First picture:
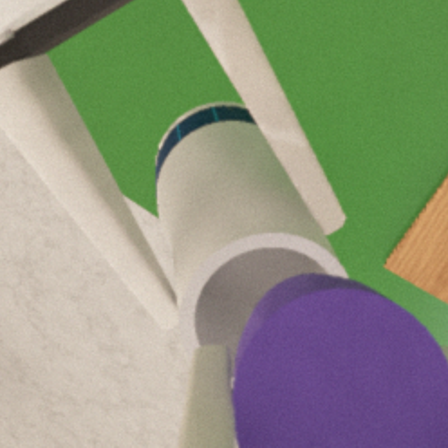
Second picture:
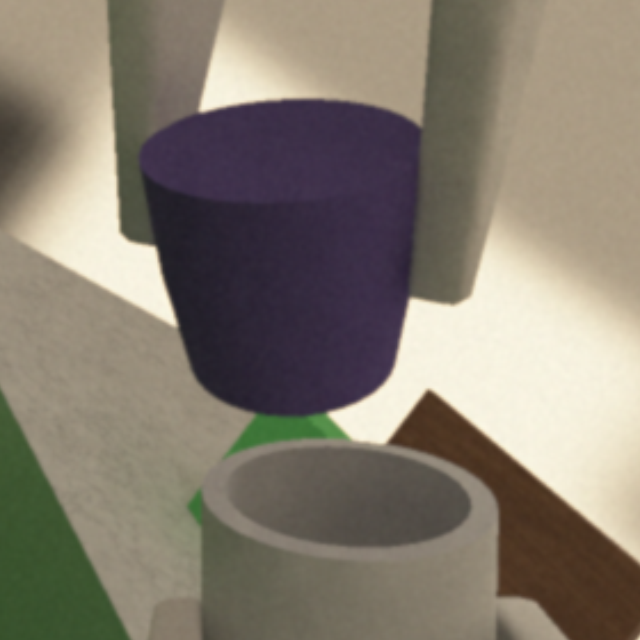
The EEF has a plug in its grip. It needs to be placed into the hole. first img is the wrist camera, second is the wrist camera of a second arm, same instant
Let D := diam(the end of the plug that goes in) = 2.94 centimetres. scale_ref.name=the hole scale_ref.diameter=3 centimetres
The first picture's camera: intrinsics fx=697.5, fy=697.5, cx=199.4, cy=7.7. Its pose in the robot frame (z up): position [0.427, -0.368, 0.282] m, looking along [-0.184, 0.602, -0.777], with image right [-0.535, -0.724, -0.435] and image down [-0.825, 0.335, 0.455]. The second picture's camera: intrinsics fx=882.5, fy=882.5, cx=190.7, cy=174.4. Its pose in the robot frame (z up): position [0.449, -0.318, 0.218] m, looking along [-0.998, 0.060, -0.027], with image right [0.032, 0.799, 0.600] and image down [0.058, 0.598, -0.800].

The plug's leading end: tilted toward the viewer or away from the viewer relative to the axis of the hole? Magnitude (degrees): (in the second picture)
Away, 20°
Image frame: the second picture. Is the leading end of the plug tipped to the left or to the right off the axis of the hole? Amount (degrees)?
Right, 2°
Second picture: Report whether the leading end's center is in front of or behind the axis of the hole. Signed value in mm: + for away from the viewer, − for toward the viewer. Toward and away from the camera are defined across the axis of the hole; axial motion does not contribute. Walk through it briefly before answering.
The second picture: leading end at (291, 351), hole at (345, 490)
The first picture: leading end at (315, 347), hole at (268, 316)
Let g be the gap along the axis, d the offset away from the second picture's camera, and s the offset to the right in the second picture
s ≈ -6.7 mm
In the second picture it looks 15.3 mm out along the axis: 0.92 g + 0.38 d + 0.01 s = 15.3
In the first picture it looks 7.0 mm out along the axis: 0.57 g + 0.82 d + 0.08 s = 7.0
Solving: g = 18.1 mm, d = -3.4 mm
Answer: -3.4
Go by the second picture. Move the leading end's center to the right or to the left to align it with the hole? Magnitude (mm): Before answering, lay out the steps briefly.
Leading end at (291, 351), hole at (345, 490)
Gap along the axis ≈ 18.1 mm
Pushed straight in, it lands at (290, 498)
Its miss has a component of 54.7 px to the left
Scale that way ≈ 8.22 px/mm
Offset = 54.7 / 8.22 = 6.7 mm
Answer: Right, 6.7 mm
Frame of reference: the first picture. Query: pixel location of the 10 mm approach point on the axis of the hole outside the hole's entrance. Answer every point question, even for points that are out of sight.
(277, 348)
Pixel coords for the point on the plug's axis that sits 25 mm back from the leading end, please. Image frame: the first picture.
(342, 402)
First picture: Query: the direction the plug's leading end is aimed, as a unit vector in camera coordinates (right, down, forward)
[0.01, 0.17, 0.99]
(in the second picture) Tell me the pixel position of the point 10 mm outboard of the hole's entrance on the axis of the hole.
(346, 411)
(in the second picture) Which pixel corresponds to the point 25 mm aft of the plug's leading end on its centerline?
(281, 159)
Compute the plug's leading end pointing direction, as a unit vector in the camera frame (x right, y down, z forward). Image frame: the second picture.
[0.09, 0.92, 0.38]
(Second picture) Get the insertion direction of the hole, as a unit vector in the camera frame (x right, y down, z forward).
[0.00, 1.00, 0.06]
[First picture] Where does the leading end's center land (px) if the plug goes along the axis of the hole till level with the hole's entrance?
(292, 289)
